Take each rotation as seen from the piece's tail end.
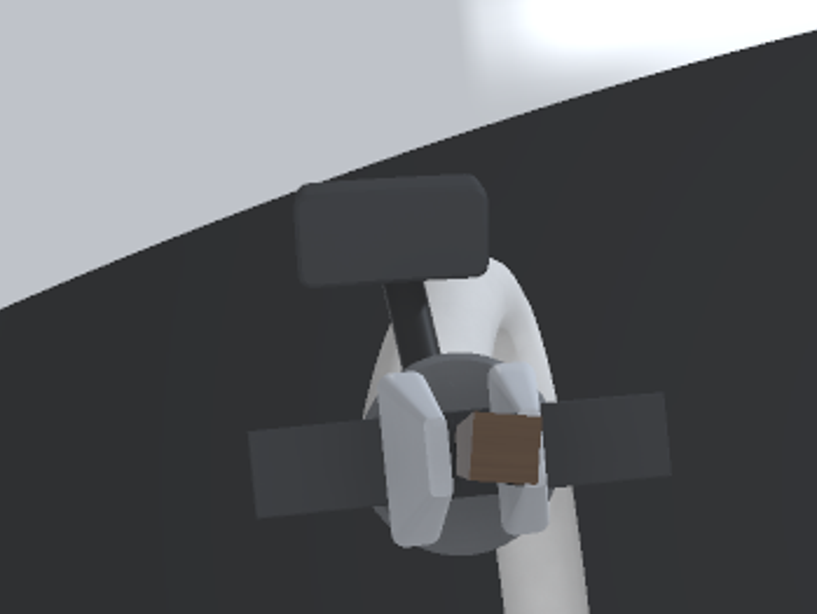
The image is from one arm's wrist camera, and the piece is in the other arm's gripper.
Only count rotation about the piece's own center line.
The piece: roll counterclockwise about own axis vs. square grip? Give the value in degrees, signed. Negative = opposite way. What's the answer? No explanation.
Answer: 9.6
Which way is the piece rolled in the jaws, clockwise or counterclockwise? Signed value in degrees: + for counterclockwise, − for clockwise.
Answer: 9.6
